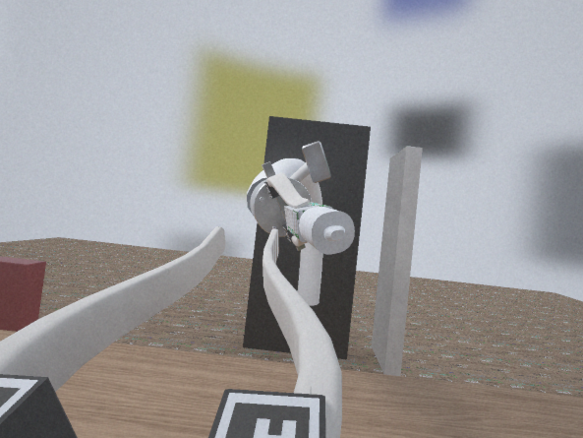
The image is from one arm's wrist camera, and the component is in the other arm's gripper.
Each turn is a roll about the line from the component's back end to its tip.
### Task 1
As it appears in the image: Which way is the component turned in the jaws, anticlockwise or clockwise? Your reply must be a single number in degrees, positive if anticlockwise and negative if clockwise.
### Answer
-15

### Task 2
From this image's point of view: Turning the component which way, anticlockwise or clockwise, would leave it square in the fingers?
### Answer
anticlockwise

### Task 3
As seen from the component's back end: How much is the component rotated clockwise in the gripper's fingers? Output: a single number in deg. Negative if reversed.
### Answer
-15

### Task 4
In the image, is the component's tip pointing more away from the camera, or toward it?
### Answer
toward
